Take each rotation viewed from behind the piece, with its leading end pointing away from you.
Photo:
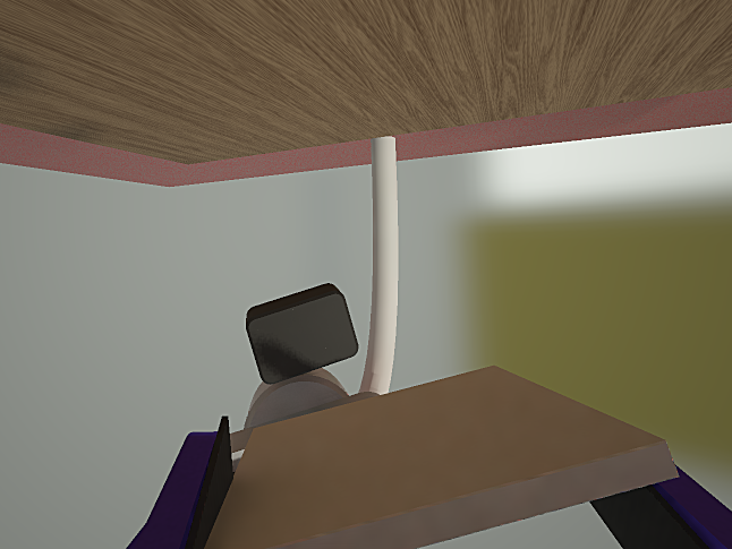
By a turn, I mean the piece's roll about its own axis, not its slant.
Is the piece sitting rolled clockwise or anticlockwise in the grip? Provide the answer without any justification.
anticlockwise

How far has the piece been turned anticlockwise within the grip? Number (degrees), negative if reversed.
+12.4
